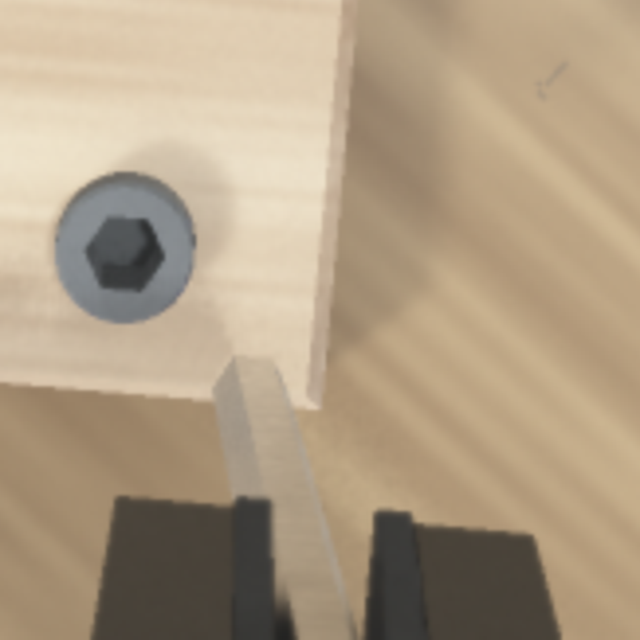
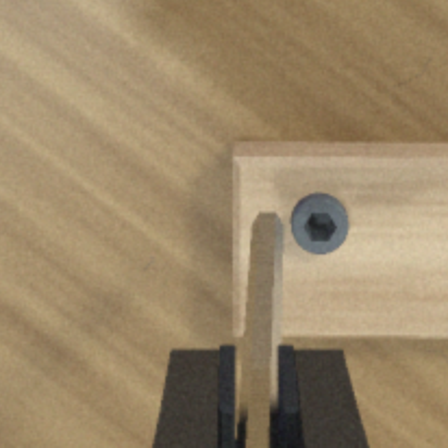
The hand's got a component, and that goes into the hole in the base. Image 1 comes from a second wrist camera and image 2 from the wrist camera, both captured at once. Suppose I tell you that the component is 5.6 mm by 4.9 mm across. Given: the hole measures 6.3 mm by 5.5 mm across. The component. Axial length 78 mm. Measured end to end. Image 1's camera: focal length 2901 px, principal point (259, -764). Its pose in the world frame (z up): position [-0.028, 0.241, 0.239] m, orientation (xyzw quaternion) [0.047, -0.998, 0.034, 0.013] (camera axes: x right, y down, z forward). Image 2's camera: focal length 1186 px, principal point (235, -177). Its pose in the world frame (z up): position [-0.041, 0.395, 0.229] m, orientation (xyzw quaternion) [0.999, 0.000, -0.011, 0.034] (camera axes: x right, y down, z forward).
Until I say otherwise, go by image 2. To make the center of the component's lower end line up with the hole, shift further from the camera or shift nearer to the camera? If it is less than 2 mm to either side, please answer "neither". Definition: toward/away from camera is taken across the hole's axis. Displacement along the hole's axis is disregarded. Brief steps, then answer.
Image 2: leading end at (267, 223), hole at (320, 227)
Image 1: leading end at (250, 390), hole at (125, 254)
Let g be the gap along the axis, d the offset away from image 2's camera, and s the offset to the right in image 2
s ≈ -9.4 mm
In image 2 it looks -1.6 mm out along the axis: 0.39 g + 0.92 d + 0.05 s = -1.6
In image 1 it looks 8.8 mm out along the axis: 0.27 g - 0.96 d + 0.04 s = 8.8
Solving: g = 11.8 mm, d = -6.2 mm
So: Further
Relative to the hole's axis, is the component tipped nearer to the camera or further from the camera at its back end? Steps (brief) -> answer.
Leading end at (267, 223)
50 mm back along its center line: (259, 403)
If it were straight, that would be at (269, 374)
The difference has a component of 29.0 px further from the camera
At about 7.19 px/mm, that's 29.0 / 7.19 = 4.0 mm
Its back end leans asin(4.0 / 50) = 5° that way, so its leading end points nearer to the camera
So: Further
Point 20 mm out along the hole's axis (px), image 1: (119, 336)
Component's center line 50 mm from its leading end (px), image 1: (303, 616)
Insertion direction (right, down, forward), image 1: [-0.03, 0.07, 1.00]
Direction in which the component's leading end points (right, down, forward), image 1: [-0.06, 0.15, 0.99]
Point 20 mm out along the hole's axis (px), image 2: (325, 275)
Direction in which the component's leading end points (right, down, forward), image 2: [0.05, -0.15, 0.99]
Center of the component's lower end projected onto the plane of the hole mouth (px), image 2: (267, 198)
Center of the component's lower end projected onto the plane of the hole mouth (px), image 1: (246, 338)
